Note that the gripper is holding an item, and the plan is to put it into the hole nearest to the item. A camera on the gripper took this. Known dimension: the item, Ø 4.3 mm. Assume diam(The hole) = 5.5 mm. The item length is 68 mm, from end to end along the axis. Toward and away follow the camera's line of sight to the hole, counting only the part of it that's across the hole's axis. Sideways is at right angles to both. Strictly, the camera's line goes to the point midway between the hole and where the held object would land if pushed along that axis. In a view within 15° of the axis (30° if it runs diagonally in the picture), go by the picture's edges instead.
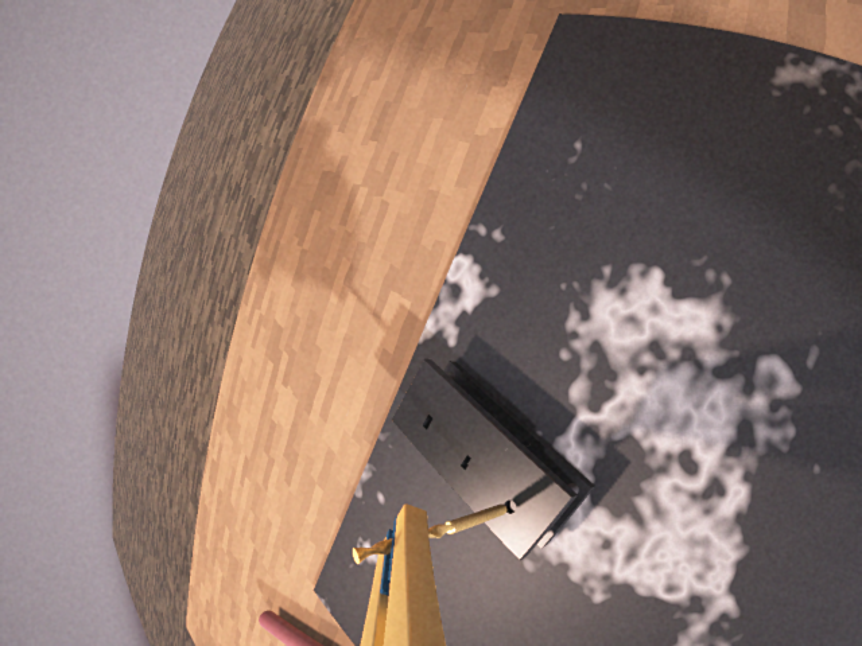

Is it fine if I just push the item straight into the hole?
Yes. It's lined up and straight, so push it straight in.
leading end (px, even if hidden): (502, 509)
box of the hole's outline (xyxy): [503, 500, 516, 513]
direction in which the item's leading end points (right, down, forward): [0.66, 0.12, 0.74]
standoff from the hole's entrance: 5 mm
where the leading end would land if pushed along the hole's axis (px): (509, 506)
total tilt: 0°
